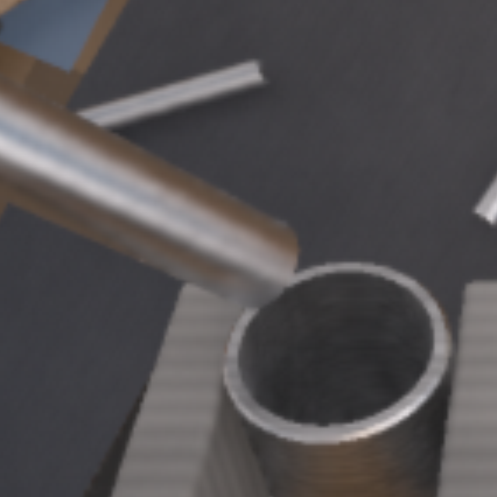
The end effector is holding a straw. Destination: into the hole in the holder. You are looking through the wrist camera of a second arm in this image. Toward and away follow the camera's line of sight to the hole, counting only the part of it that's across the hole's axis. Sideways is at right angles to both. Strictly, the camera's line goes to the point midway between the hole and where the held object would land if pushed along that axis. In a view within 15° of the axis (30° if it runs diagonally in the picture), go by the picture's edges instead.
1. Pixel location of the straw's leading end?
(263, 265)
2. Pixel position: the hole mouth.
(336, 345)
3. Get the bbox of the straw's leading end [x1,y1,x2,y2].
[229, 221, 298, 309]
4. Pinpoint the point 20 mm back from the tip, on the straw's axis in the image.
(66, 169)
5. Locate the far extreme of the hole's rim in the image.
(313, 276)
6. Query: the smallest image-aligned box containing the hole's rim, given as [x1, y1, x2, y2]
[237, 271, 434, 425]
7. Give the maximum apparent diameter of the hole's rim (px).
199 px
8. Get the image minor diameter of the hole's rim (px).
151 px
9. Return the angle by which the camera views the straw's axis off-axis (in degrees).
52°
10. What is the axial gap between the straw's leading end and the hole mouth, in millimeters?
7.2 mm
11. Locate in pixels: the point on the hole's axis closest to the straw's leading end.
(321, 293)
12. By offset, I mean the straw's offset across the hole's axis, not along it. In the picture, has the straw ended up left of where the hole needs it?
Yes
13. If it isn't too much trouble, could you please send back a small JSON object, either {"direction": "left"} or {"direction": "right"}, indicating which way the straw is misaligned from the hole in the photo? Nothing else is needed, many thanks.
{"direction": "left"}
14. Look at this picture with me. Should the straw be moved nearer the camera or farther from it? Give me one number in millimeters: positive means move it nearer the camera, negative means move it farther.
+5.0 mm
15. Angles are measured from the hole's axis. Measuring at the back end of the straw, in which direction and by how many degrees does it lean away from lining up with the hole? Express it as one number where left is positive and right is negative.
+34°
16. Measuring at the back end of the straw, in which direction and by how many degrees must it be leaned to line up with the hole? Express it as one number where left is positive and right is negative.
-34°
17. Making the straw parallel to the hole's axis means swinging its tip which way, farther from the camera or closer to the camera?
closer
